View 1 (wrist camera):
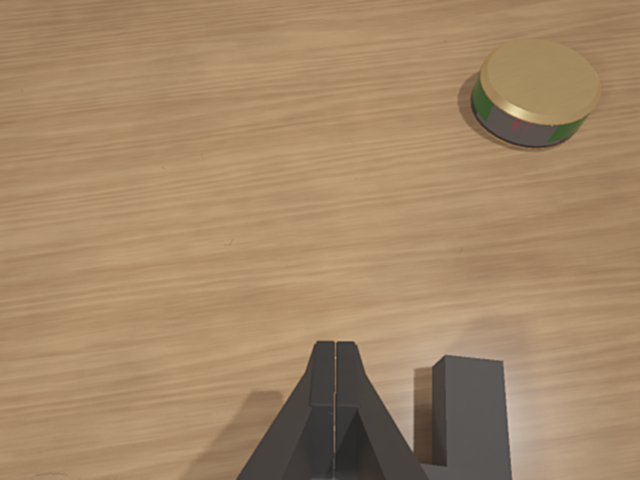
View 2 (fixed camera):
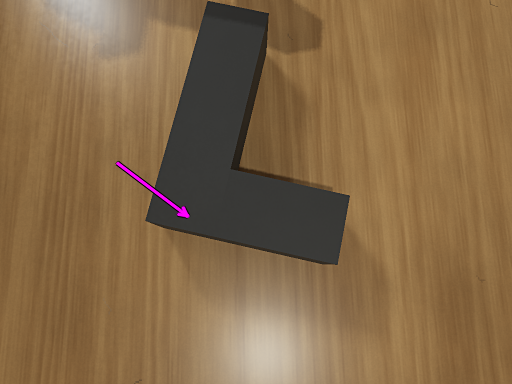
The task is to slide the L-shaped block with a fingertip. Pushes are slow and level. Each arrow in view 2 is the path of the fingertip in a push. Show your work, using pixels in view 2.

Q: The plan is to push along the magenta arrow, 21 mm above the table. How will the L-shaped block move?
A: Center of mass: [235, 155]
Path: [117, 163] to [187, 215]
Looking along the push, its line passes 37 mm right of the center of mass.
Pushing on the right turns it counterclockwise.
Answer: It slides, and turns counterclockwise by about 20° (seen from above).
